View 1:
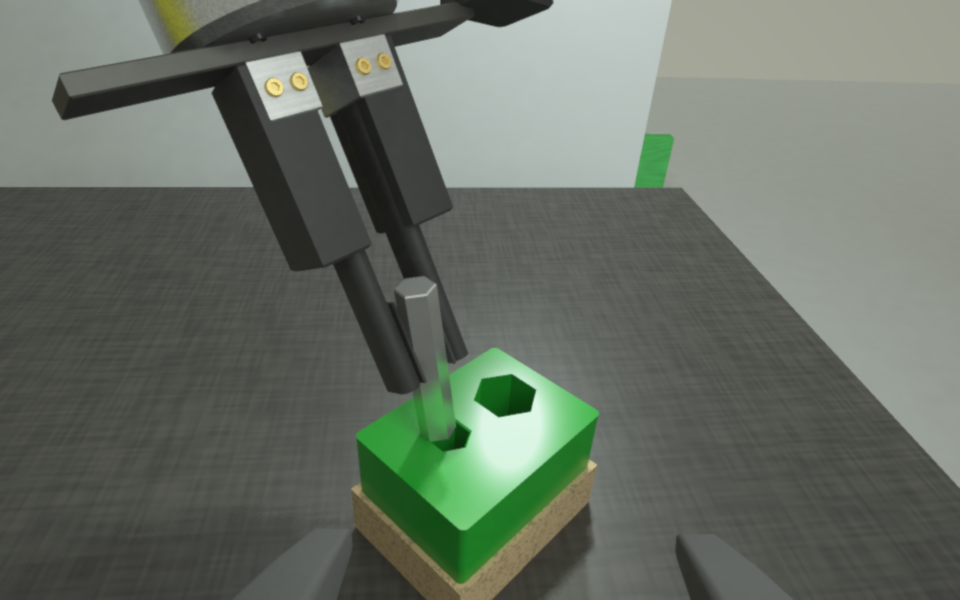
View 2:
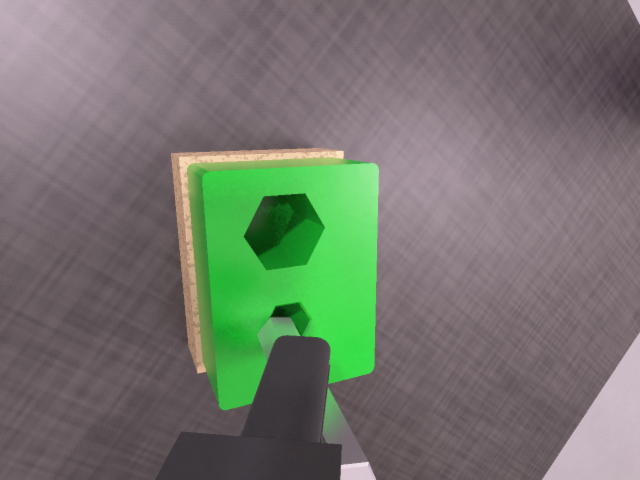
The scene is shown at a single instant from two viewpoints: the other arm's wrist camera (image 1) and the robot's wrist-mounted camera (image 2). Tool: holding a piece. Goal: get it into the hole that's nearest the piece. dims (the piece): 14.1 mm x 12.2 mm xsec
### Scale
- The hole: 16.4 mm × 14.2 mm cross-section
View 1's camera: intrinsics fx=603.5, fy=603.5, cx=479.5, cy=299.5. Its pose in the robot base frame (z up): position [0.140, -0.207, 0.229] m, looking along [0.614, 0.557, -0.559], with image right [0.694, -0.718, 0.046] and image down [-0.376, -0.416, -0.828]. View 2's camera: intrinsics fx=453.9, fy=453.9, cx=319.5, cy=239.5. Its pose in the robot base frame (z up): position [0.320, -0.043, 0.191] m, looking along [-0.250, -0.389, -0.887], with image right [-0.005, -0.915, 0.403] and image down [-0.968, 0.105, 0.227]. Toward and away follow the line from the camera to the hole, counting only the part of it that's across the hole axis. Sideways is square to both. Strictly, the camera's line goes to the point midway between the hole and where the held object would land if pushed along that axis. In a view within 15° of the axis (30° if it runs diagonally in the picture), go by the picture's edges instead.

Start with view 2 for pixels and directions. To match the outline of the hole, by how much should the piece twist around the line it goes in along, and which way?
Anticlockwise, 9.1°.
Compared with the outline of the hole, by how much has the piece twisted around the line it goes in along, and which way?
Clockwise, 9.1°.
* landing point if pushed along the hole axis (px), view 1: (438, 431)
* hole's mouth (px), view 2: (288, 324)
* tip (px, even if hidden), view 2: (277, 333)
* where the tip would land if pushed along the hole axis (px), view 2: (276, 332)
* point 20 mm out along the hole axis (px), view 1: (450, 396)
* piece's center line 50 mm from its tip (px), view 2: (324, 437)
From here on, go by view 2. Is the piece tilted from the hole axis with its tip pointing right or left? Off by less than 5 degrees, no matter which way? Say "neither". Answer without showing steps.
right
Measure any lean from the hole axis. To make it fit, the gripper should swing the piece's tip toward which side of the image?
Left
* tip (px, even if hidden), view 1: (438, 429)
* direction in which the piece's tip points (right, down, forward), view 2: [-0.31, -0.31, 0.90]
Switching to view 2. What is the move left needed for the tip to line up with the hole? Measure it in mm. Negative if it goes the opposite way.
-4.7
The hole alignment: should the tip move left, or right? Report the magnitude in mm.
right, 4.7 mm
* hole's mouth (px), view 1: (449, 434)
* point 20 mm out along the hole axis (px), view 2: (311, 351)
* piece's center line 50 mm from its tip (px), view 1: (421, 324)
